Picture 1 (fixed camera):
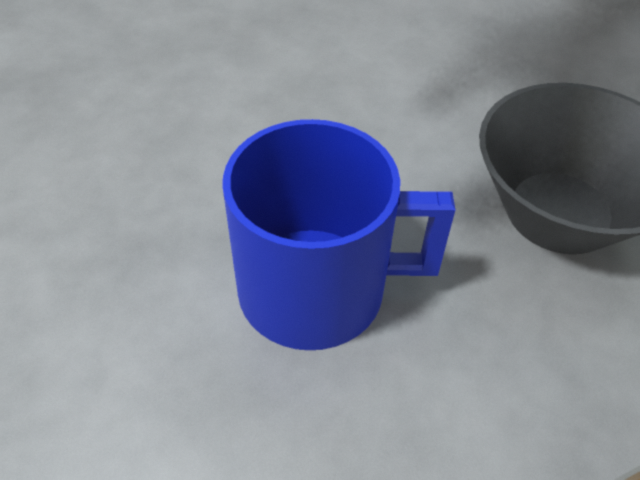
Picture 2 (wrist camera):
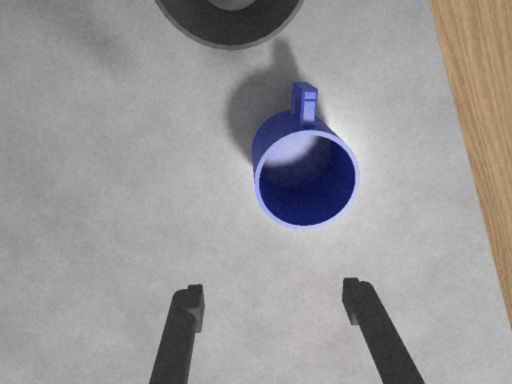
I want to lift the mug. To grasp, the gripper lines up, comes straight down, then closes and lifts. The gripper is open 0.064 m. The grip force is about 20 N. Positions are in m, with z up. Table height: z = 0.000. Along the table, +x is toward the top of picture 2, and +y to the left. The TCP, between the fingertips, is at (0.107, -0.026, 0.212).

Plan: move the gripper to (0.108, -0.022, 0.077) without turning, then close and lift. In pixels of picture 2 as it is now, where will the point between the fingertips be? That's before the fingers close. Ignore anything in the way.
(255, 185)

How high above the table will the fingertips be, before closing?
0.077 m

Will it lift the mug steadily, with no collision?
Yes.
